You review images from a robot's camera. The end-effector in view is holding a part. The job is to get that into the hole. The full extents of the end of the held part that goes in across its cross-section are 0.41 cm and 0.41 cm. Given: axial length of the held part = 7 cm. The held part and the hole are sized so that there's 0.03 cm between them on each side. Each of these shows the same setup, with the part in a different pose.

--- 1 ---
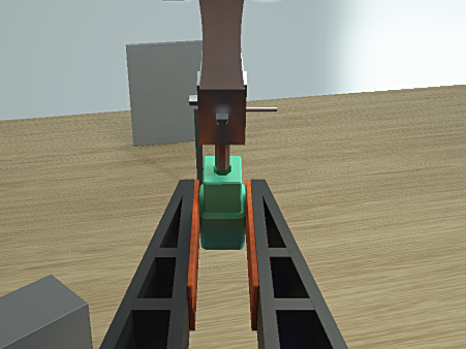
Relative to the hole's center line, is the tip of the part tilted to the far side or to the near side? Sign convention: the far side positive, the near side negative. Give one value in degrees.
0

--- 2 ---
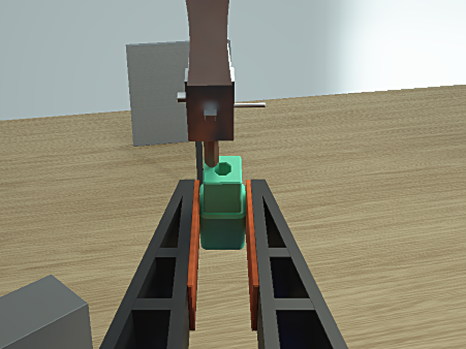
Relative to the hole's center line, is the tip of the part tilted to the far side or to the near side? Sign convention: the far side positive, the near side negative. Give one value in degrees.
0

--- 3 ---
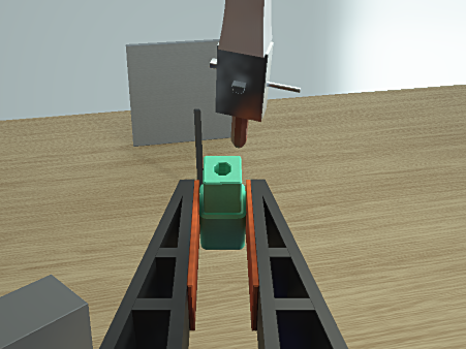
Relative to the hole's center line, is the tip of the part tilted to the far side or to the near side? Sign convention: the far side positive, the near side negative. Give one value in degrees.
-2

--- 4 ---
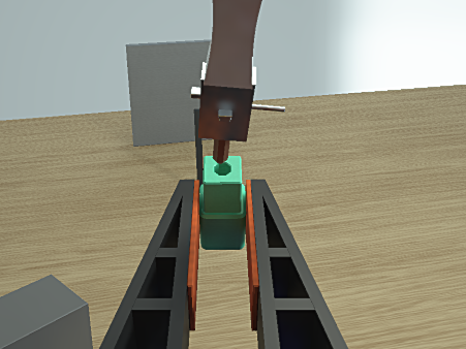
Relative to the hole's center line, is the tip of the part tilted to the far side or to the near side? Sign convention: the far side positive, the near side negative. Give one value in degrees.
7

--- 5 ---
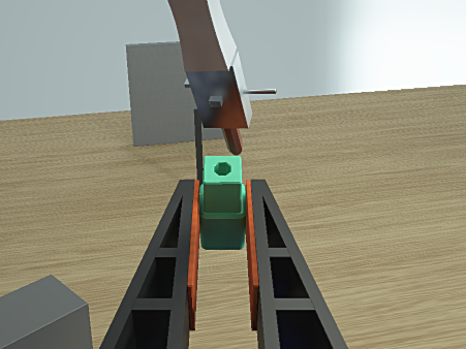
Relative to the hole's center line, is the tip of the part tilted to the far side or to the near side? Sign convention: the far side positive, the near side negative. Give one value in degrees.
1

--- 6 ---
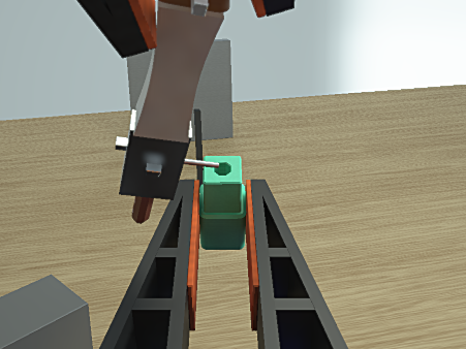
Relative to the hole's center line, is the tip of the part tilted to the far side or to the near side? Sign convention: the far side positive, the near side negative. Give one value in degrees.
2

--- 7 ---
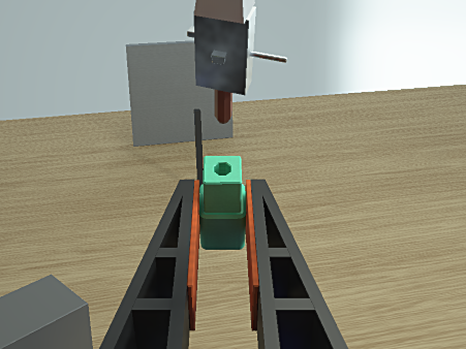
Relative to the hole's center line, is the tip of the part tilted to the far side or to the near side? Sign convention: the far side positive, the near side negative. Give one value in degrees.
1

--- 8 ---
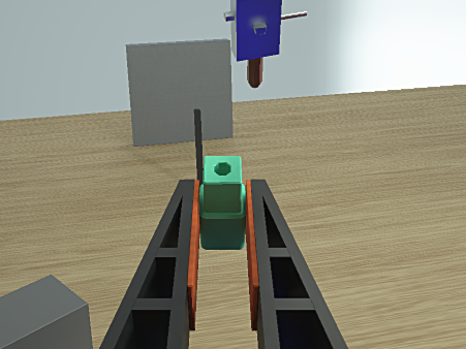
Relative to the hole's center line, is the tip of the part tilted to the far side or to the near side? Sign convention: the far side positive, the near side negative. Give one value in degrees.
2
